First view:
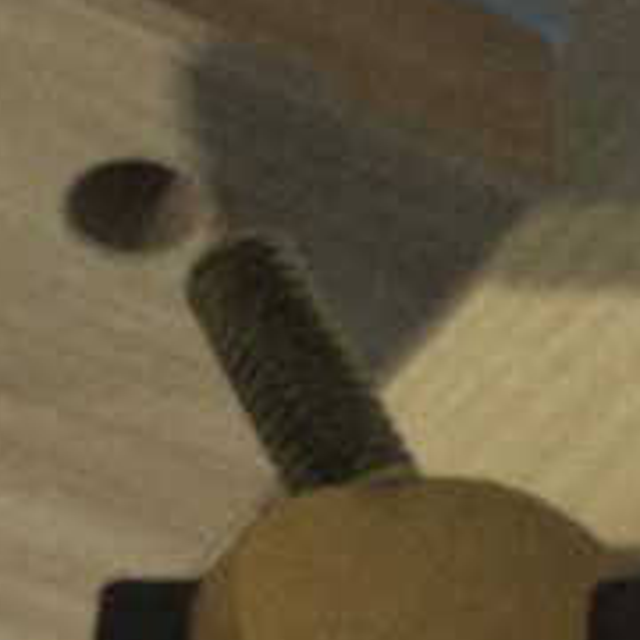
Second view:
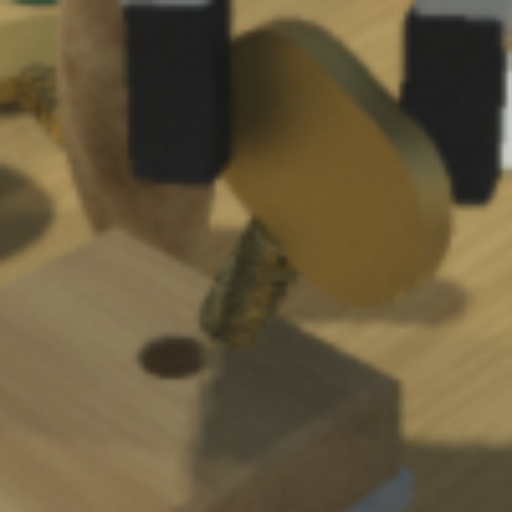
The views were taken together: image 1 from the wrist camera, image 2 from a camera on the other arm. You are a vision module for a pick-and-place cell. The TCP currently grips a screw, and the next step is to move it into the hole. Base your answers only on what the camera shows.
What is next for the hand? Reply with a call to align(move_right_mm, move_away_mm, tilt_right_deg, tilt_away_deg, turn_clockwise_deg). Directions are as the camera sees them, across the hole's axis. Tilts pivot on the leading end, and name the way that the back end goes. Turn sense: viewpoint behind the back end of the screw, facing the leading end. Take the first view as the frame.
align(-6.6, 1.2, -28, -9, 0)

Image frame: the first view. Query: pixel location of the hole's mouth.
(136, 212)

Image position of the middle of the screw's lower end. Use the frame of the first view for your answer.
(236, 263)

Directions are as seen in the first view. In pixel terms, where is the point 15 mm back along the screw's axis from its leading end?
(338, 454)

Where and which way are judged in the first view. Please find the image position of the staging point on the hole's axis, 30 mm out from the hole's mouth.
(97, 589)

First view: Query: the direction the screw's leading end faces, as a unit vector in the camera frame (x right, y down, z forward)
[-0.44, -0.78, 0.45]

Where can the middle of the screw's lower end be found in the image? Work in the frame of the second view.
(228, 325)

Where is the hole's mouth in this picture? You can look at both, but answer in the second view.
(176, 354)

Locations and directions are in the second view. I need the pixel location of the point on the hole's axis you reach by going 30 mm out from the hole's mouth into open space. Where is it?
(156, 133)

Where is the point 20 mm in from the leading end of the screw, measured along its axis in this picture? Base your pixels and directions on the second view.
(289, 221)

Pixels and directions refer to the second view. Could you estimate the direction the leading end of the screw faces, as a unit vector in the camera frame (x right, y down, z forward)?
[-0.27, 0.52, 0.81]

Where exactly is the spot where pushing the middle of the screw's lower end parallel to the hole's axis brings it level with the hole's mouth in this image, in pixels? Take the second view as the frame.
(230, 358)

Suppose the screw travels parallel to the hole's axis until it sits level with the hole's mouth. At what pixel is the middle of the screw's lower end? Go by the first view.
(240, 208)
